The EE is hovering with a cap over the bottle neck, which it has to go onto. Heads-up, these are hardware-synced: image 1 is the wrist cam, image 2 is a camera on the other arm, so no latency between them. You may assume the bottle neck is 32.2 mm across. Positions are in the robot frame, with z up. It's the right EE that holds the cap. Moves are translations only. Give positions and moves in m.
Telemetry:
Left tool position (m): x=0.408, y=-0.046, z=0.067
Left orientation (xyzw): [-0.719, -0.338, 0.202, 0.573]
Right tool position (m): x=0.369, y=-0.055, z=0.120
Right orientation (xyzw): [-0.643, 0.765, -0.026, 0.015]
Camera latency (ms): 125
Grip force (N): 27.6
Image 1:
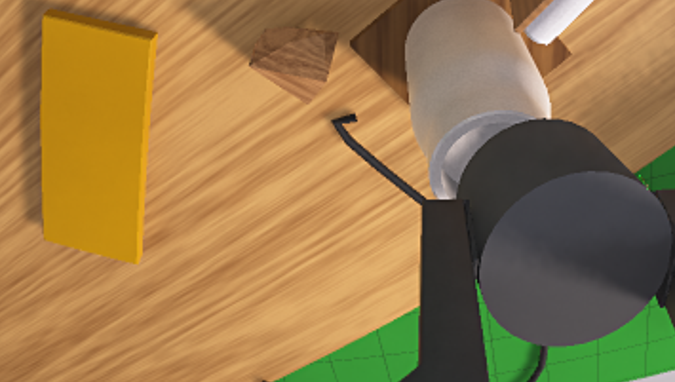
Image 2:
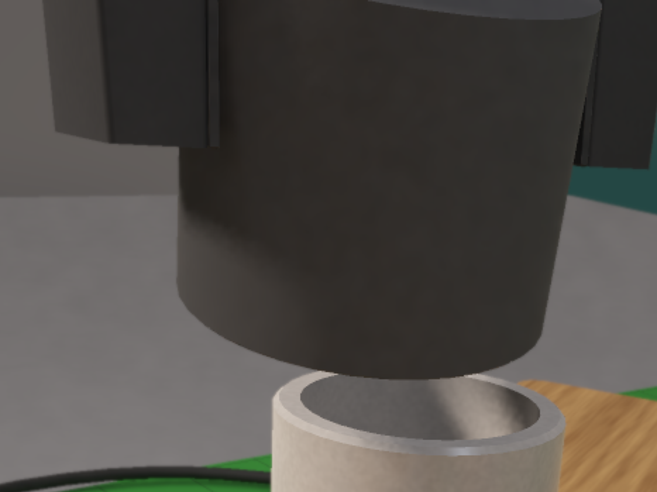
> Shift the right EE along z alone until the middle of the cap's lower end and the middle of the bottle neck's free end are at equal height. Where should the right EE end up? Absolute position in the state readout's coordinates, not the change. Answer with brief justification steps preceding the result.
Now at x=0.369, y=-0.055, z=0.120
Move by x=0.000, y=0.000, z=-0.012
x: 0.369 + 0.000 = 0.369
y: -0.055 + 0.000 = -0.055
z: 0.120 - 0.012 = 0.108
=> x=0.369, y=-0.055, z=0.108
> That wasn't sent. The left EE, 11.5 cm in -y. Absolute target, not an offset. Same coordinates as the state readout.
x=0.408, y=-0.161, z=0.067
